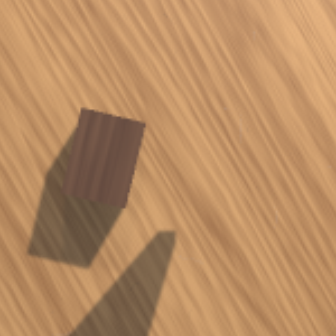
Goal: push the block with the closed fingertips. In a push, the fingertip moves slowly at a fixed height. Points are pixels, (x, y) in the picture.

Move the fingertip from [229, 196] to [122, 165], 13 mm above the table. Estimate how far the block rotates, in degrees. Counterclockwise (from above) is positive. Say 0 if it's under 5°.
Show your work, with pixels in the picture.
In the picture, it goes mostly left.
The center of mass is at [103, 159].
The push's line passes through the center of mass.
Pushing left, through the center of mass, slides it with almost no turn.
Answer: 0
